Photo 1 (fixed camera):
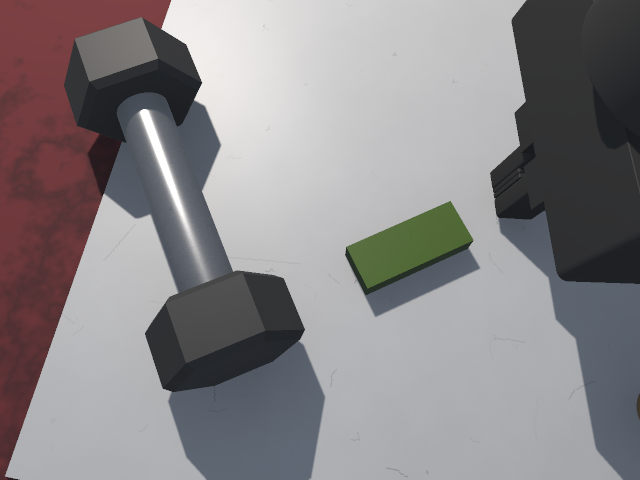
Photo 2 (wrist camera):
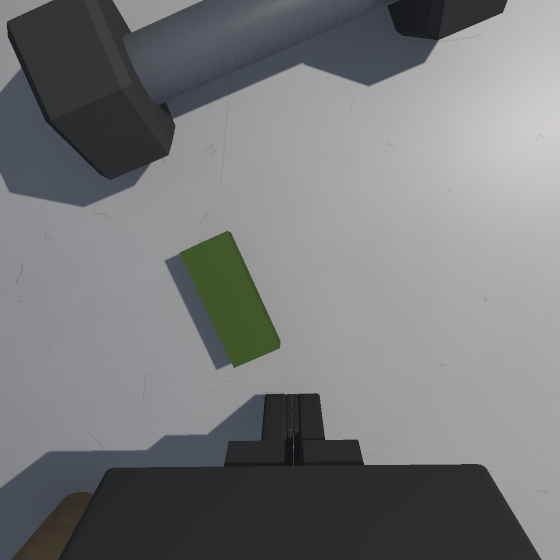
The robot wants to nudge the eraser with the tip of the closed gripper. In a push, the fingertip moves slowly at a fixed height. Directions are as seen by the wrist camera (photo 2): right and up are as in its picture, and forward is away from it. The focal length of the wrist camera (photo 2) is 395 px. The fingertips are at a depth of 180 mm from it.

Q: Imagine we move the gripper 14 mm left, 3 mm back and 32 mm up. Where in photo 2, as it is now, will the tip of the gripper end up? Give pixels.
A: (261, 341)

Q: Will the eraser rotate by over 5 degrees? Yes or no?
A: No

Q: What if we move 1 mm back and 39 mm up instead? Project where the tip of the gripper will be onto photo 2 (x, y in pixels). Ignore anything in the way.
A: (292, 327)

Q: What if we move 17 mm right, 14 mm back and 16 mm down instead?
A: (333, 460)

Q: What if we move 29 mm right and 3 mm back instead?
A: (357, 413)

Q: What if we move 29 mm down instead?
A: (292, 474)
